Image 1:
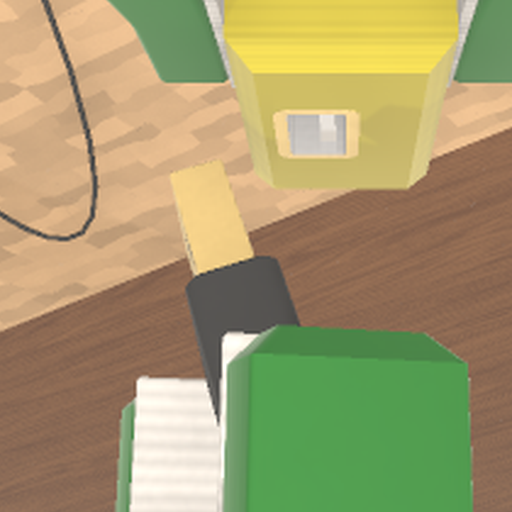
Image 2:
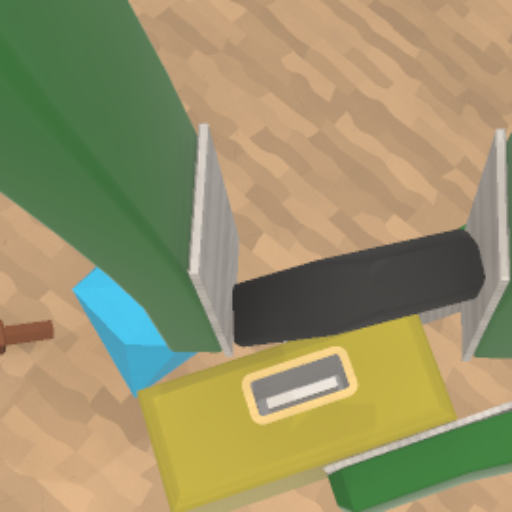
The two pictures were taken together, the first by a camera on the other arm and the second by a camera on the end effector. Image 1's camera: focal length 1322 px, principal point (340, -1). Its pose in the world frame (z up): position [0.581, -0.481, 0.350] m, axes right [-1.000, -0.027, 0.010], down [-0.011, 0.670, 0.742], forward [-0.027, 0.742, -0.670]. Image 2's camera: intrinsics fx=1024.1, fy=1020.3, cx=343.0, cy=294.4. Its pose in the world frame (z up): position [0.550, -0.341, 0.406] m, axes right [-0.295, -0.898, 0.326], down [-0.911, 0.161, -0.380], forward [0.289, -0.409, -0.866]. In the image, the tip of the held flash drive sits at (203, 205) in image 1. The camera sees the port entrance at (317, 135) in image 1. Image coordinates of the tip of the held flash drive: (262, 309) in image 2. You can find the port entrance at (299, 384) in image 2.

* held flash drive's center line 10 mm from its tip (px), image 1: (233, 303)
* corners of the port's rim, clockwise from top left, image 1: (286, 113), (346, 113), (345, 154), (291, 154)
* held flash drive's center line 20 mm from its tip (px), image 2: (327, 295)
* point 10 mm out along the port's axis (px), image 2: (296, 367)
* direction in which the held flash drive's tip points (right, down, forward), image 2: [-0.44, 0.09, 0.90]
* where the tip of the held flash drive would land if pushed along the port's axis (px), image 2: (265, 321)
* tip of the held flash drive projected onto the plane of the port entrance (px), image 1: (205, 140)

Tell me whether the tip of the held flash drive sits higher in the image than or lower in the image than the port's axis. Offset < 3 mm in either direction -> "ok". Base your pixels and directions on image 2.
higher

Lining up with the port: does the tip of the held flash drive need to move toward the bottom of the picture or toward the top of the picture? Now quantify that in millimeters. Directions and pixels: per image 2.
down, 8.7 mm

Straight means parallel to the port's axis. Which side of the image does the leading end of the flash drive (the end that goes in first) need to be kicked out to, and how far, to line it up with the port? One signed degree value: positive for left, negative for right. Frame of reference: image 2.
-26°

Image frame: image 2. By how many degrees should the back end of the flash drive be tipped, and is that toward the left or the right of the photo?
26°, toward the left.

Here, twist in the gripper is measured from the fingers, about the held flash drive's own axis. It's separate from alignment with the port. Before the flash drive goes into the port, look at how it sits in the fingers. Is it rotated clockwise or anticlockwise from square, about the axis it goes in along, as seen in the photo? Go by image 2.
It's rotated anticlockwise from square.

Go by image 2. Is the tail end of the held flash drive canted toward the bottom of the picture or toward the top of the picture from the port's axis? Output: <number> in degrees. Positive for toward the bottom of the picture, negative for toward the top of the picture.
11

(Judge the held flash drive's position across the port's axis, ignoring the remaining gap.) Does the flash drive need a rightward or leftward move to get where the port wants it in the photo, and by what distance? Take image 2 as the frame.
Rightward, 4.7 mm

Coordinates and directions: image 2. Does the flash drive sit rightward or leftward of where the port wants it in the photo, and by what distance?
Leftward, 4.7 mm
